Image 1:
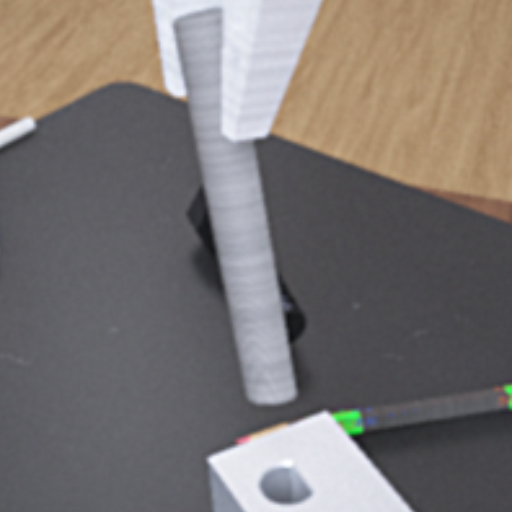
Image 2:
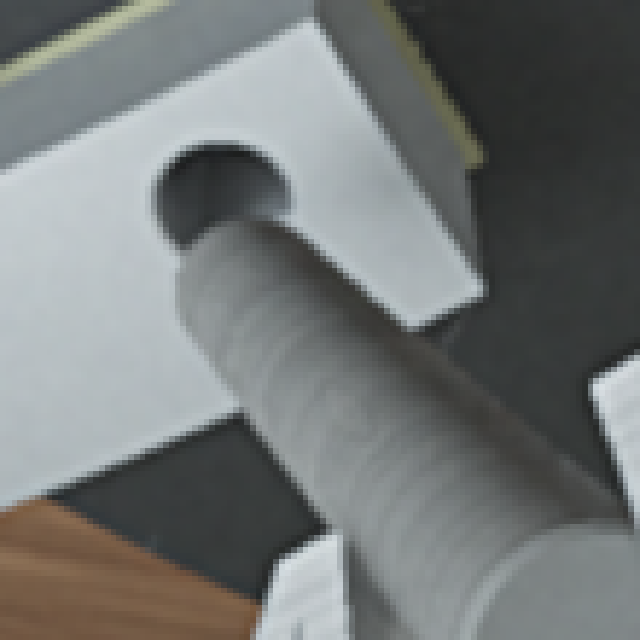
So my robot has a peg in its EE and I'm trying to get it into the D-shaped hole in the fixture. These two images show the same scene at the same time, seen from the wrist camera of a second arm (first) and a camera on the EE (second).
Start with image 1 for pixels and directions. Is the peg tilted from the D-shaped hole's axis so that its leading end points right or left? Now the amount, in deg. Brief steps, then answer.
Leading end at (276,392)
50 mm back along its center line: (238,188)
If it were straight, that would be at (269,211)
The difference has a component of 31.1 px left
At about 4.6 px/mm, that's 31.1 / 4.6 = 6.8 mm
Its rear end leans asin(6.8 / 50) = 8° that way, so its leading end points right
=> right, 8°
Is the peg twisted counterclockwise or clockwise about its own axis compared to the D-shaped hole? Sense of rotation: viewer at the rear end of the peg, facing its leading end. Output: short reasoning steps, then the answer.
Across its leading end, its midline runs from (256,397) to (295,387)
Matched to the D-shaped hole, that would run from (258,399) to (293,385)
So it's rolled about 16° clockwise
=> clockwise
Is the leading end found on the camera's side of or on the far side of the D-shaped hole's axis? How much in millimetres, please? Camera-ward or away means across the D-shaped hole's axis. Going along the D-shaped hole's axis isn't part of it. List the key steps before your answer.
Image 1: leading end at (276,392), D-shaped hole at (287,483)
Image 2: leading end at (249,287), D-shaped hole at (223,206)
Let g be the gap along the axis, d the offset away from image 1's camera, and s the offset to the right in image 1
s ≈ -2.3 mm
In image 1 it looks 22.6 mm out along the axis: 0.7 g + 0.72 d = 22.6
In image 2 it looks 3.8 mm across the axis (right is positive): 0.98 d + 0.21 s = 3.8
Solving: g = 27.8 mm, d = 4.4 mm
=> far side, 4.4 mm
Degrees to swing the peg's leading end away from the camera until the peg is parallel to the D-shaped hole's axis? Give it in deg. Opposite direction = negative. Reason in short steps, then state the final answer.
If it were straight, the peg would be seen about 49° from end-on
It's seen about 65° from end-on
Its rear end leans 65 - 49 = 16° away from the camera, so its leading end points towards the camera
=> 16
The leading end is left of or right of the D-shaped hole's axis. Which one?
left
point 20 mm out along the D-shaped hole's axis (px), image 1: (286,428)
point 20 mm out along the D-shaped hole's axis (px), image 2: (210,277)
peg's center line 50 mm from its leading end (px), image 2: (404,454)
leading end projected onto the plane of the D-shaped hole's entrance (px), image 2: (262,186)
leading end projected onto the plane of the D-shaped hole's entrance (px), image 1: (278,471)
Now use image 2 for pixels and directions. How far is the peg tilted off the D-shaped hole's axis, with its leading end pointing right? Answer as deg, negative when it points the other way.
-14
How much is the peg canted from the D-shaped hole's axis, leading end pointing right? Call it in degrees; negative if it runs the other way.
-14
